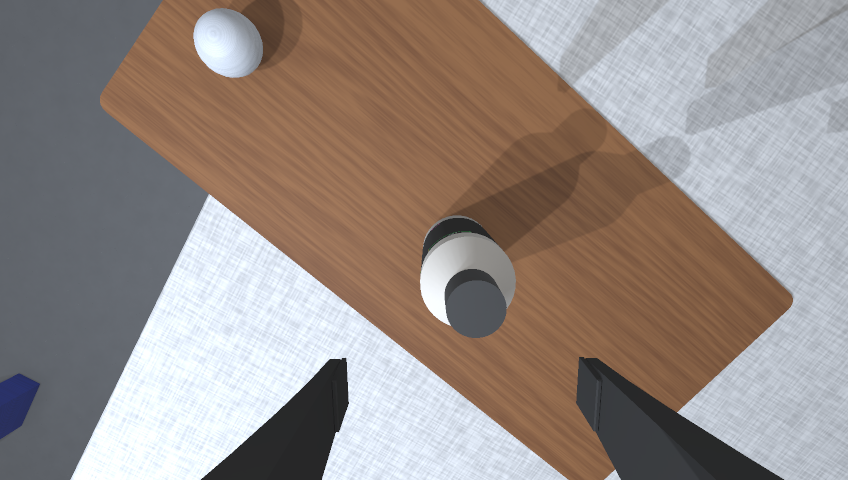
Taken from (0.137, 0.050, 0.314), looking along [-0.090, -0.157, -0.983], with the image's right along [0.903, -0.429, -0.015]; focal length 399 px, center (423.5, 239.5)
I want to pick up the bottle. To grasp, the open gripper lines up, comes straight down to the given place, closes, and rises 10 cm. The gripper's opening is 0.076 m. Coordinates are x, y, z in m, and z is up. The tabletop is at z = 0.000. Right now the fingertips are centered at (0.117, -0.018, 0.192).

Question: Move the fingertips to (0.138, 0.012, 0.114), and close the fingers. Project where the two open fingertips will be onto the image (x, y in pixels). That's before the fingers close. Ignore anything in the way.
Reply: (388, 233) and (538, 232)

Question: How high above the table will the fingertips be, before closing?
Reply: 0.114 m

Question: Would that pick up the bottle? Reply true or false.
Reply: false

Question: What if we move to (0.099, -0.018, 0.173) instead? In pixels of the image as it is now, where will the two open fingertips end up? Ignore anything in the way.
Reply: (315, 373) and (514, 372)

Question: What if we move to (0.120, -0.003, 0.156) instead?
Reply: (354, 301) and (537, 300)
